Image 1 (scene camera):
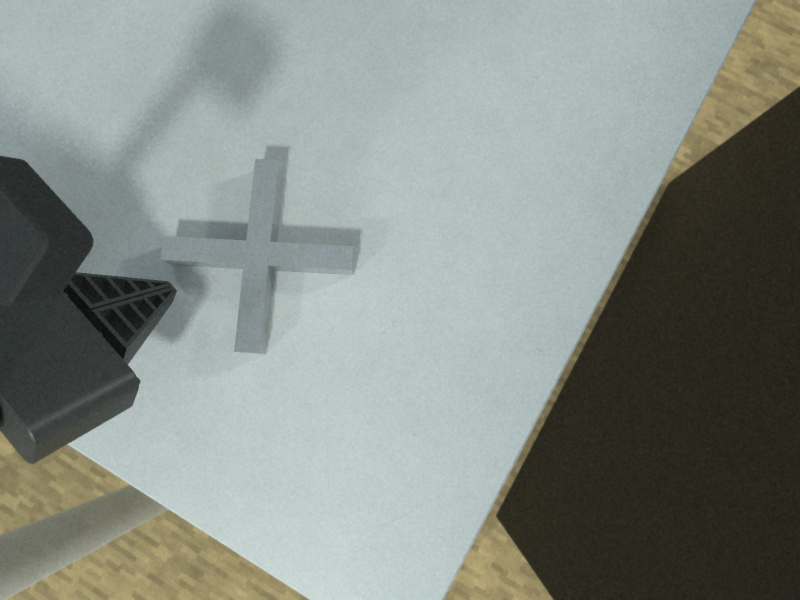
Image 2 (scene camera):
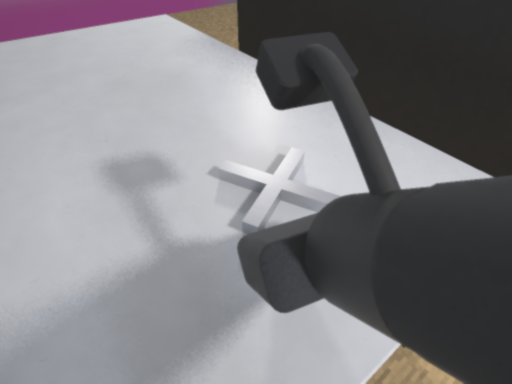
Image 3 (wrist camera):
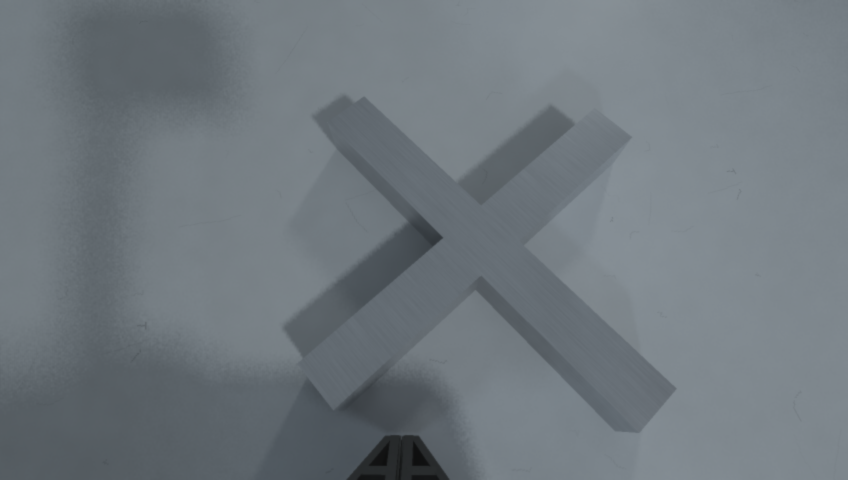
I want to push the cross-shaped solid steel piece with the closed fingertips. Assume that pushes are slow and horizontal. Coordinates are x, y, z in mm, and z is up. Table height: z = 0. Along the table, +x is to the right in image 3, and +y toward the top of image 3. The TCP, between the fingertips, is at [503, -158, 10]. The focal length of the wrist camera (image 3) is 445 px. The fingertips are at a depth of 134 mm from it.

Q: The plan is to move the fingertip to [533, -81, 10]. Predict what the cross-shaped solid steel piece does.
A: It slides along with almost no turn.

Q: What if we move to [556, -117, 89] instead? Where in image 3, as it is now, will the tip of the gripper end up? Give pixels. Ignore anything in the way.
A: [695, 222]
